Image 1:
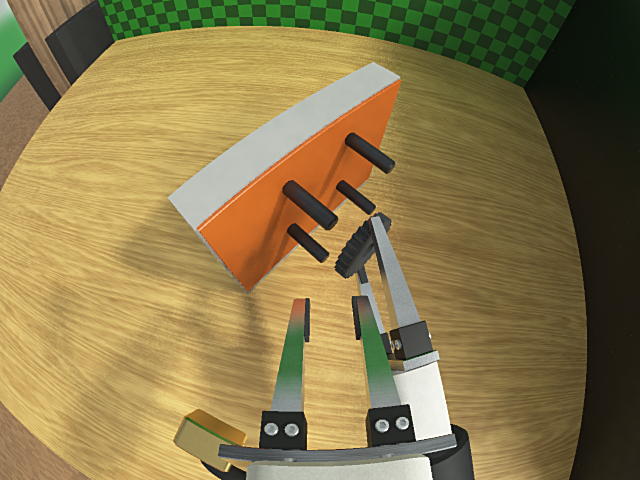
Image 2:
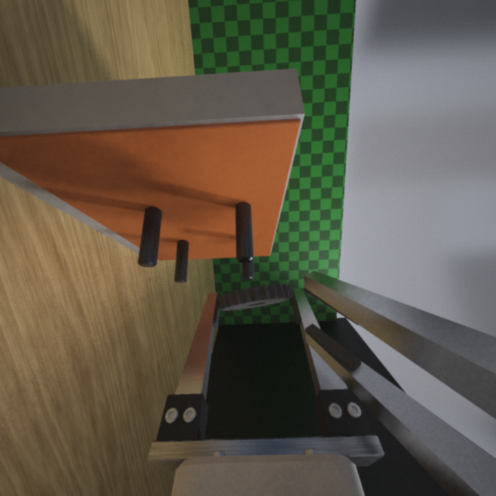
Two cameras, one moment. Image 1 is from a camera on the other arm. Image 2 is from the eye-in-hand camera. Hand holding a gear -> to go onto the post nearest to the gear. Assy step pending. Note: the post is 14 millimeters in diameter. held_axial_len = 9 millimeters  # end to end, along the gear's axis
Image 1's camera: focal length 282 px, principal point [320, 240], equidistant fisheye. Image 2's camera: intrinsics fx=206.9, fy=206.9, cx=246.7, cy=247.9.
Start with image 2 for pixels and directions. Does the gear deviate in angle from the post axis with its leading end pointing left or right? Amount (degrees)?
7.2° left
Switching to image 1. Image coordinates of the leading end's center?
[359, 242]
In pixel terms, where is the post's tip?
[333, 224]
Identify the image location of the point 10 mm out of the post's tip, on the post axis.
[343, 233]
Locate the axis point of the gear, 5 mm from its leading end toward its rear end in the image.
[364, 246]
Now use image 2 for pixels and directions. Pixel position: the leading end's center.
[254, 292]
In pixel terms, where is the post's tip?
[245, 261]
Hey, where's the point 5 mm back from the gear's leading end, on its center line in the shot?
[255, 299]
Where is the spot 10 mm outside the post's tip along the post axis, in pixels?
[245, 273]
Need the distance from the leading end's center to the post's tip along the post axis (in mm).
24.2
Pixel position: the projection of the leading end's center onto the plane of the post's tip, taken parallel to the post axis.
[253, 260]
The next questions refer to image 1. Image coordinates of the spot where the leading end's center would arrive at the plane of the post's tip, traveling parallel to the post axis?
[334, 221]
